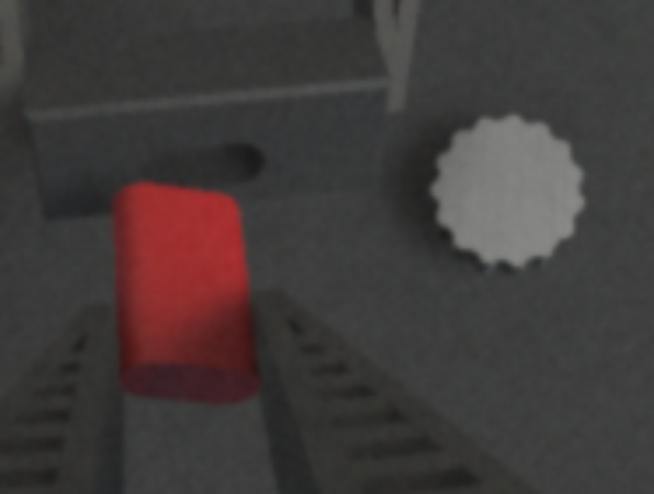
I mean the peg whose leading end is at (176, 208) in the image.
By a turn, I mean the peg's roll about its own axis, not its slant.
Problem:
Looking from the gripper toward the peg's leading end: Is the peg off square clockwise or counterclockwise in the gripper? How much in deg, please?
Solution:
18° clockwise

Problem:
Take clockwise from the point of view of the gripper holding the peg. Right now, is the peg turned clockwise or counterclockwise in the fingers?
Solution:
Clockwise

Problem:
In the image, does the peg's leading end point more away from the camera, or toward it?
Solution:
Away

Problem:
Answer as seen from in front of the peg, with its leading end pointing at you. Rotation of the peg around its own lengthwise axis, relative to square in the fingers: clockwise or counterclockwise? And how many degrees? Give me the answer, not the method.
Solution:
18° counterclockwise
